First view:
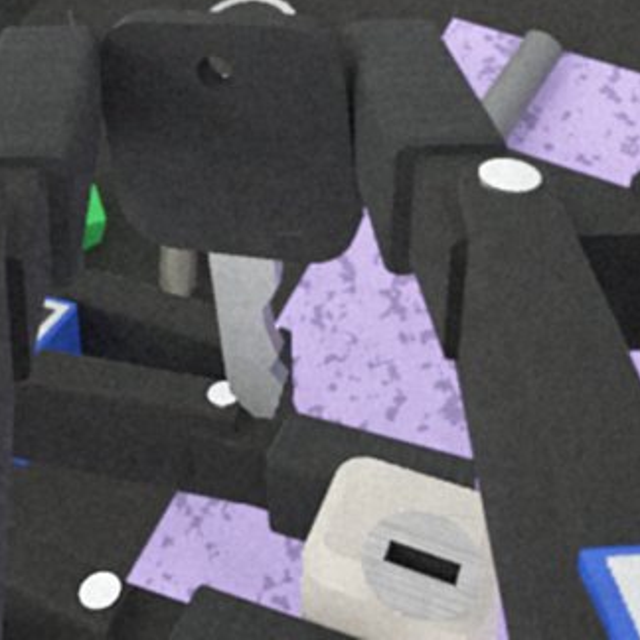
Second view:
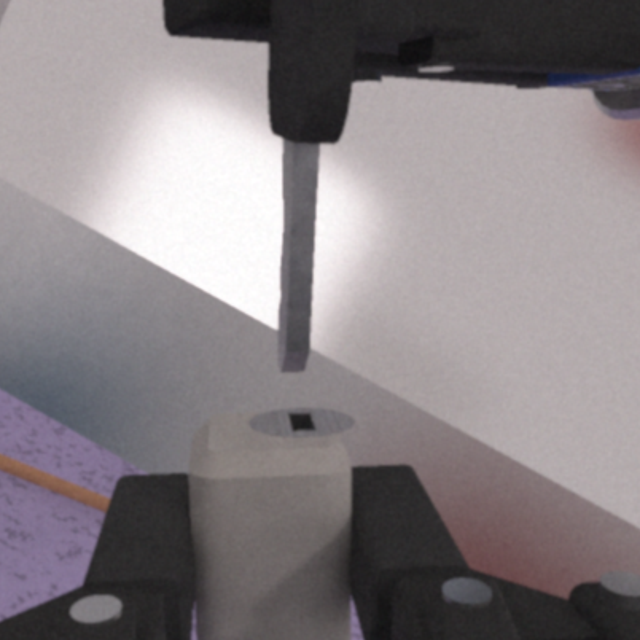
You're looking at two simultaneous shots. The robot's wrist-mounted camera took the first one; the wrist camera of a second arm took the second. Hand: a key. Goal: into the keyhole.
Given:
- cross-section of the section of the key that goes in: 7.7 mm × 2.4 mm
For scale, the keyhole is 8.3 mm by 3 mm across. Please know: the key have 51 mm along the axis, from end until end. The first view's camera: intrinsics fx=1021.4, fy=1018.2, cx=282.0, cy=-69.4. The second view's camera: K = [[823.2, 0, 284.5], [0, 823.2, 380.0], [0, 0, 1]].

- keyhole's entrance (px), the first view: (422, 562)
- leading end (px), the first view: (265, 409)
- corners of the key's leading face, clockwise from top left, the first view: (259, 400), (278, 403), (271, 418), (253, 415)
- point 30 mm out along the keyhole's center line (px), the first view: (438, 341)
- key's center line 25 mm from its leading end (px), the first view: (241, 229)
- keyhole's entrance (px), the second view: (301, 421)
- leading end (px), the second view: (290, 368)
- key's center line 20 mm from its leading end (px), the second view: (299, 168)
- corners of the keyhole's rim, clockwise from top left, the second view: (288, 413), (310, 413), (316, 430), (292, 431)
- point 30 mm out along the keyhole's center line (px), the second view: (298, 185)
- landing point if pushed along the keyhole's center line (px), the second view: (292, 475)
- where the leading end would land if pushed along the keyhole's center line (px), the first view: (264, 486)

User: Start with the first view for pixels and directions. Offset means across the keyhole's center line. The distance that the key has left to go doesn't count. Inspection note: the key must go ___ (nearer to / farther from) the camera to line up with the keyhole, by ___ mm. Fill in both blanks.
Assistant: Nearer to, 8 mm

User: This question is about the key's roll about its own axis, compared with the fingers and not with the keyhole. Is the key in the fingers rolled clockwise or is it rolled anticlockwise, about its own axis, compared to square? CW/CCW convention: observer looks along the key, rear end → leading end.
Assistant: clockwise

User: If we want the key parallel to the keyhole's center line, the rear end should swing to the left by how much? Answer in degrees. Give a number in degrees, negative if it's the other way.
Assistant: -6.6

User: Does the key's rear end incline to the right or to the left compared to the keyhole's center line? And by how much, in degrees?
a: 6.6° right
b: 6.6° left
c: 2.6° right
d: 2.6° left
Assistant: b

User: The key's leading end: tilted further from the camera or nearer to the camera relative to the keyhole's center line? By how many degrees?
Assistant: 0.9° further

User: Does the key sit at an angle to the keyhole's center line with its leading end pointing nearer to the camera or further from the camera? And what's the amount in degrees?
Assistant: 0.9° further

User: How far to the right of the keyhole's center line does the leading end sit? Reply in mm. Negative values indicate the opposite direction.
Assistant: -19

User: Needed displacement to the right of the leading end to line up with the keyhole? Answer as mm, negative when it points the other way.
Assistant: +19

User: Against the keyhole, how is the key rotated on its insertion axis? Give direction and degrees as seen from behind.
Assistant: Anticlockwise 4.0°

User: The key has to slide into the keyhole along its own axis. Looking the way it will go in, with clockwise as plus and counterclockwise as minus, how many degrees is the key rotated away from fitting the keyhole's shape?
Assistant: -4.0°
